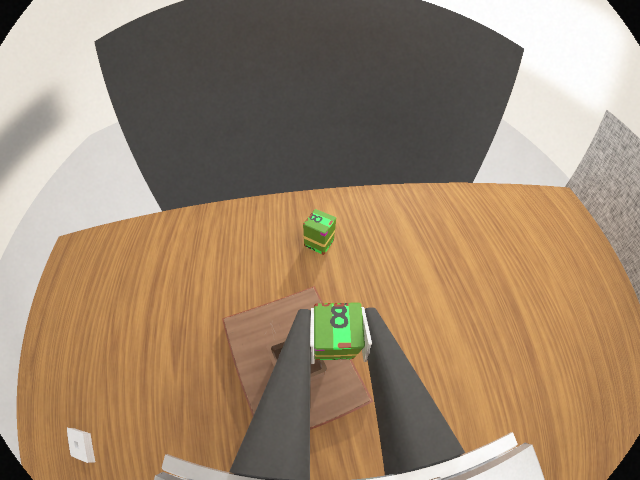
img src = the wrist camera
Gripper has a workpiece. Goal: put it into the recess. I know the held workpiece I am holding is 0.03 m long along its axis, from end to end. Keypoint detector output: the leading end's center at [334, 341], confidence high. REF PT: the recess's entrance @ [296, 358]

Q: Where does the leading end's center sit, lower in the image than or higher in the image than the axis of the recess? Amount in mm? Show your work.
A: Leading end at [334, 341], recess at [296, 358]
Gap along the axis ≈ 1.4 mm
Pushed straight in, it lands at [334, 341]
Its miss has a component of 16.5 px toward the top of the picture
Scale that way ≈ 1.79 px/mm
Offset = 16.5 / 1.79 = 9.2 mm
Answer: higher, 9.2 mm
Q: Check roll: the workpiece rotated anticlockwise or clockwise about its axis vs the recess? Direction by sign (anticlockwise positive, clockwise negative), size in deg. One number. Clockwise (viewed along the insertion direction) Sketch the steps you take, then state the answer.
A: Across its leading end, its midline runs from [316, 341] to [352, 340]
Matched to the recess, that would run from [317, 348] to [350, 334]
So it's rolled about 23° clockwise
Answer: -23
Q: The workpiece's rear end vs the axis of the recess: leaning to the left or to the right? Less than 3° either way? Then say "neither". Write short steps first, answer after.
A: Leading end at [334, 341]
30 mm back along its center line: [339, 325]
If it were straight, that would be at [339, 324]
The difference has a component of 0.7 px to the left
At about 2.41 px/mm, that's 0.7 / 2.41 = 0.3 mm
Its rear end leans asin(0.3 / 30) = 1° that way, so its leading end points to the right
Answer: neither
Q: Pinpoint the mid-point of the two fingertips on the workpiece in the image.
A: [336, 317]
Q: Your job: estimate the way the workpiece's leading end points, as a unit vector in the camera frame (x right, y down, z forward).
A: [-0.01, 0.62, 0.79]
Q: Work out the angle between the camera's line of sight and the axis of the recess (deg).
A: 10°
